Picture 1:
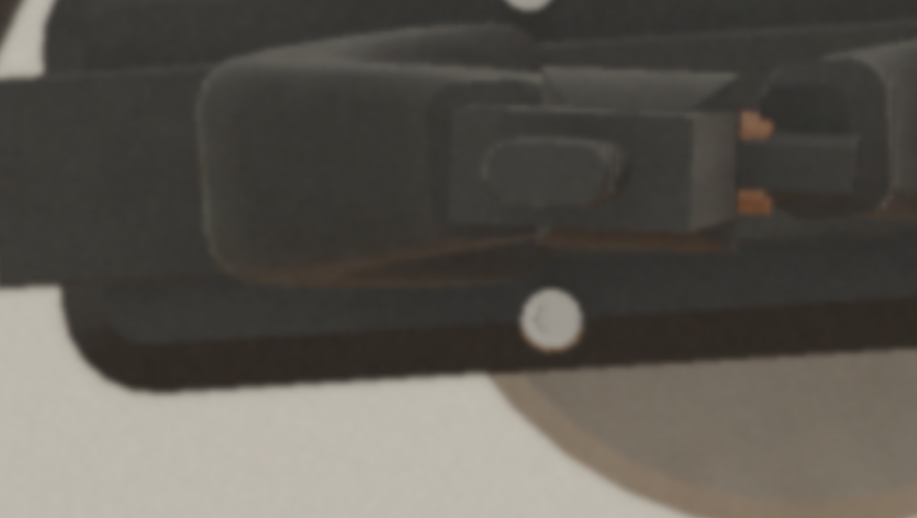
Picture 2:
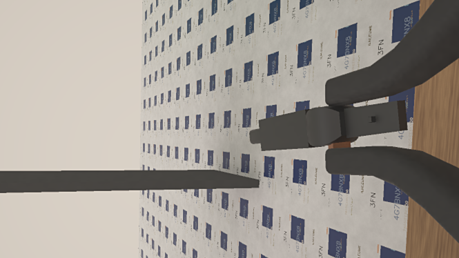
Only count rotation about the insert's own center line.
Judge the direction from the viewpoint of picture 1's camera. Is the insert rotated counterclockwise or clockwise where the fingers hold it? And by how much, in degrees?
6 degrees clockwise
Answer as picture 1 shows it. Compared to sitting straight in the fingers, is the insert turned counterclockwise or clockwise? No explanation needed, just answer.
Clockwise
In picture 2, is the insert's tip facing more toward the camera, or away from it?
Away
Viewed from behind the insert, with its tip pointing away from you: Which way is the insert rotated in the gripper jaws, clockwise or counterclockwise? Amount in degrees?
6 degrees counterclockwise
